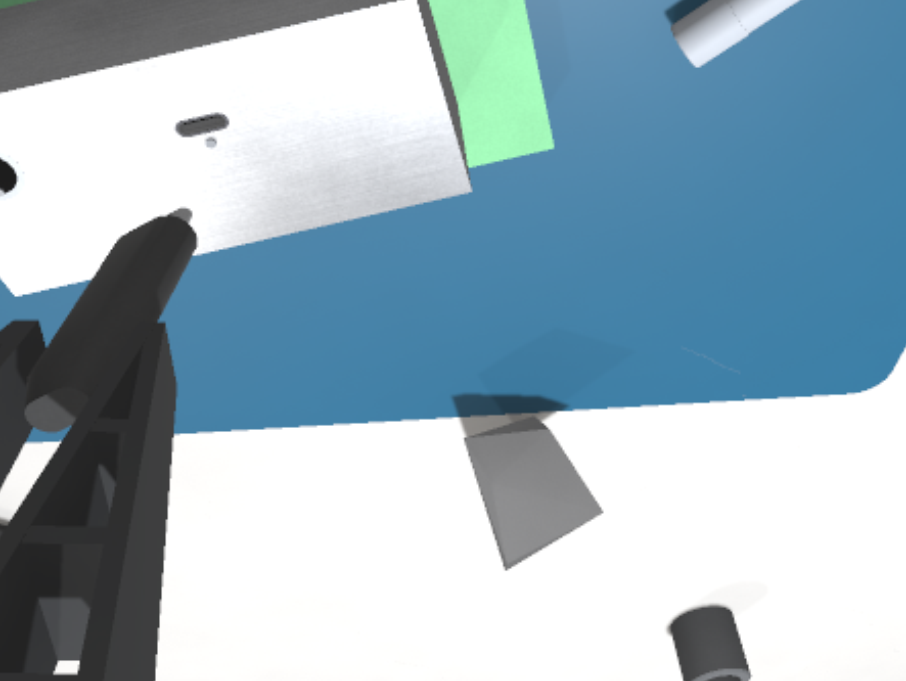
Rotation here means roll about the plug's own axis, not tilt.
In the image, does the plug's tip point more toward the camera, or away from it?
Away
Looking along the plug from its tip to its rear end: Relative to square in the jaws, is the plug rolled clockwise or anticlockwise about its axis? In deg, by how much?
30° clockwise
